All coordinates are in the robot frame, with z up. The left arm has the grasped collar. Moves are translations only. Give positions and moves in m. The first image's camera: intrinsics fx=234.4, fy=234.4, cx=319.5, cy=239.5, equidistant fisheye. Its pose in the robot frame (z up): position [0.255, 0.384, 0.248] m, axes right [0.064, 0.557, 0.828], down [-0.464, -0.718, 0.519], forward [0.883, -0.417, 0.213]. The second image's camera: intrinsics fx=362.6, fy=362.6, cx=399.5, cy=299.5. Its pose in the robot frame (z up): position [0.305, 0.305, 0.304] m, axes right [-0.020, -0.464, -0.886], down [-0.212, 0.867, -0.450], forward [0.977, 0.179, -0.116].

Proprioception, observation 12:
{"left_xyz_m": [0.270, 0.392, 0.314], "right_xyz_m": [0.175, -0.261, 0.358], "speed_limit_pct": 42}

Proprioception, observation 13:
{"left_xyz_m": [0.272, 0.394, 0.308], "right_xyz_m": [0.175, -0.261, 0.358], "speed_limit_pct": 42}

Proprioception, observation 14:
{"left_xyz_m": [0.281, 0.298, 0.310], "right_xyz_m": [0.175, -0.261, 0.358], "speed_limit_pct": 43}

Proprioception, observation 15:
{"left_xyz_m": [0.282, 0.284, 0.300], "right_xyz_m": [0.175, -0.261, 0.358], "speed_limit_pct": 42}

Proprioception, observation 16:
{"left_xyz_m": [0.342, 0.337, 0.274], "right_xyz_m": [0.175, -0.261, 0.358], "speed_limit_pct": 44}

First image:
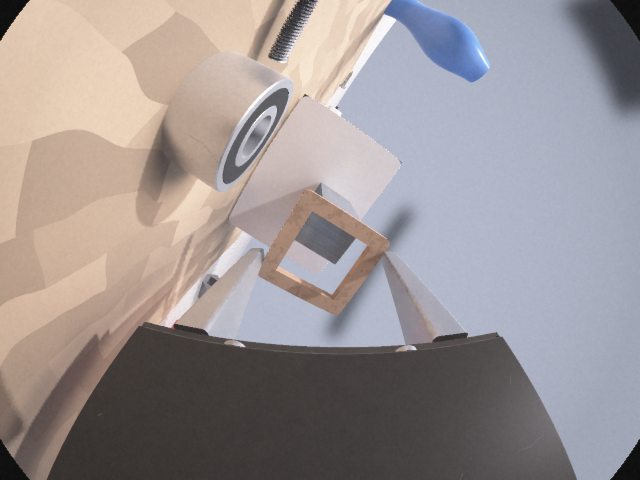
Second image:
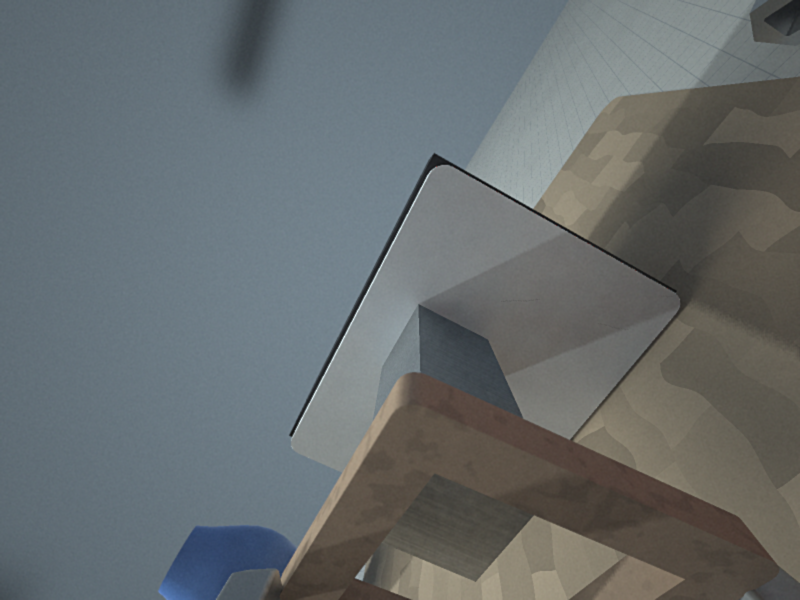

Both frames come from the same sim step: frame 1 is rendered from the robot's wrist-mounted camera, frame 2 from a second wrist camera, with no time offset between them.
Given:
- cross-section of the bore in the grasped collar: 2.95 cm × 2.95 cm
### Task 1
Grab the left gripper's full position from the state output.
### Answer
[0.342, 0.337, 0.274]
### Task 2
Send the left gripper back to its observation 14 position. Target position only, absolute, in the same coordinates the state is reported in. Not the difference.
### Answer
[0.281, 0.298, 0.310]
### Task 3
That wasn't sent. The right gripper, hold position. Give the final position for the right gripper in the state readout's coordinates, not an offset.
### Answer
[0.175, -0.261, 0.358]
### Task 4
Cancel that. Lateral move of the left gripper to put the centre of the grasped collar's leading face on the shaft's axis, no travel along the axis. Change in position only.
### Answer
[0.001, 0.007, -0.001]
